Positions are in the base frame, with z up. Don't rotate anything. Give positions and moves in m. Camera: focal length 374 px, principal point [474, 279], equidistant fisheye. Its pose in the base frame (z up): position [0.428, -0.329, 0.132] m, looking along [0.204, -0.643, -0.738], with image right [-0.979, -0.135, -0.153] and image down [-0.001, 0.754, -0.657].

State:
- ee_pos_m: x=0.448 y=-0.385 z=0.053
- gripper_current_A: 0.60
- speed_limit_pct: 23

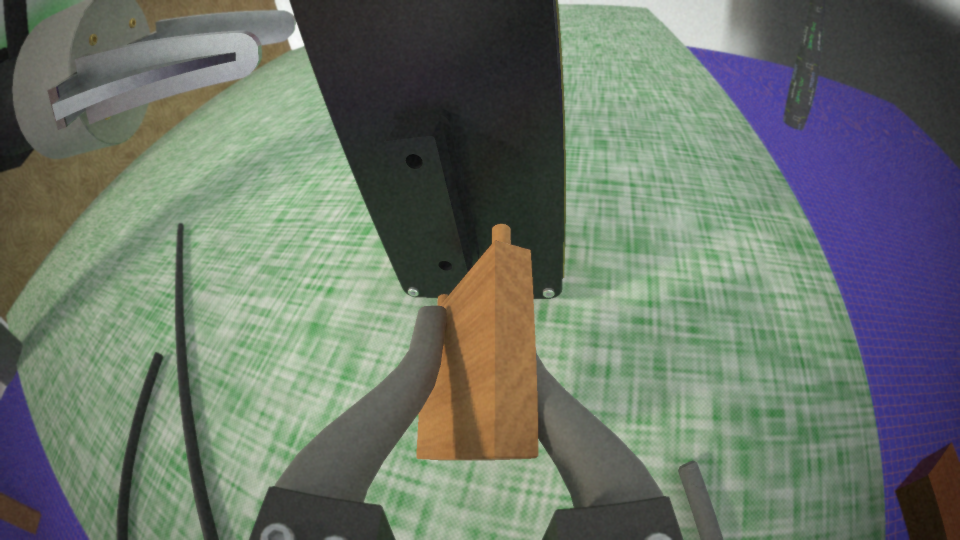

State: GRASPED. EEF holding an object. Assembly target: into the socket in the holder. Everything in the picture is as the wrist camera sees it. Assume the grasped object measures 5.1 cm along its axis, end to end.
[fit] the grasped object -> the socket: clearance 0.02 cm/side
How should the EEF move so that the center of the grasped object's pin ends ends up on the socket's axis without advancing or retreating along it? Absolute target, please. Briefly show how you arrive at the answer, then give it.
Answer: Now at x=0.448 y=-0.385 z=0.053
Move by x=0.012 y=0.000 z=0.006
x: 0.448 + 0.012 = 0.460
y: -0.385 + 0.000 = -0.385
z: 0.053 + 0.006 = 0.059
=> x=0.460 y=-0.385 z=0.059
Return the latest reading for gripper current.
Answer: 0.60 A
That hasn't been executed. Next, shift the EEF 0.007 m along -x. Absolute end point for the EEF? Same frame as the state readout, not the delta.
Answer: x=0.441 y=-0.385 z=0.053
